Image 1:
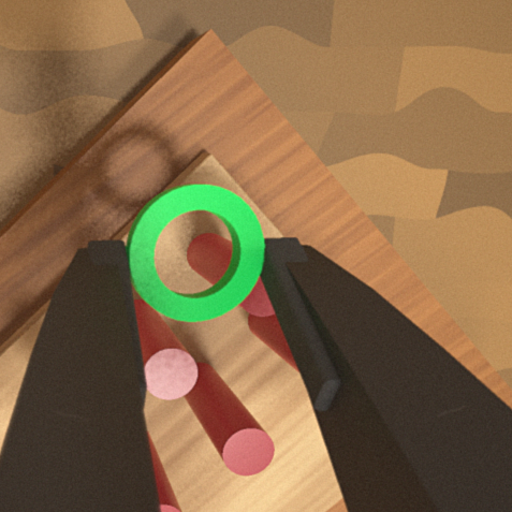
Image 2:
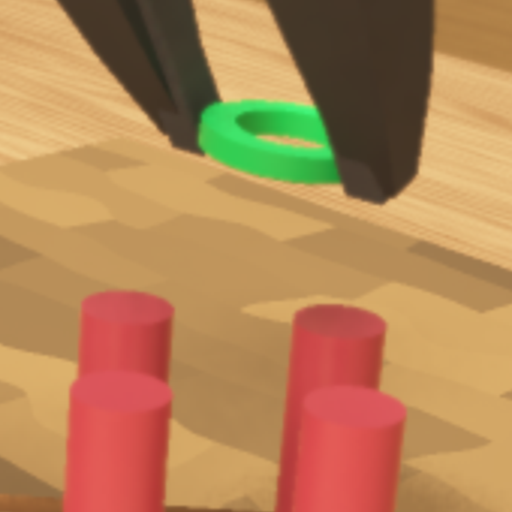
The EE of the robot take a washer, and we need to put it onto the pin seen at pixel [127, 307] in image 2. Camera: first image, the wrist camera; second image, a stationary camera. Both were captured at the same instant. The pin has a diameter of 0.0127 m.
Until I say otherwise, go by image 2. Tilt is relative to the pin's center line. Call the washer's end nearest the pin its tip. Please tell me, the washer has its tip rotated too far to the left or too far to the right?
Too far to the left.
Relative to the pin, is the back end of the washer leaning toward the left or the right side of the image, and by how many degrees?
Toward the right side, 4 degrees
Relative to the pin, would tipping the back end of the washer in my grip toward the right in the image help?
No
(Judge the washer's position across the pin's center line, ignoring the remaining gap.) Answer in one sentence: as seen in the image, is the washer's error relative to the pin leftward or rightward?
Its error is rightward.
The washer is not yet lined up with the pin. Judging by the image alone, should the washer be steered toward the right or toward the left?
Toward the left
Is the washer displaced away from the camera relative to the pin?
Yes
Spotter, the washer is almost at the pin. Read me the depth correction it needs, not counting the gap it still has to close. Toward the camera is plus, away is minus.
+24.4 mm
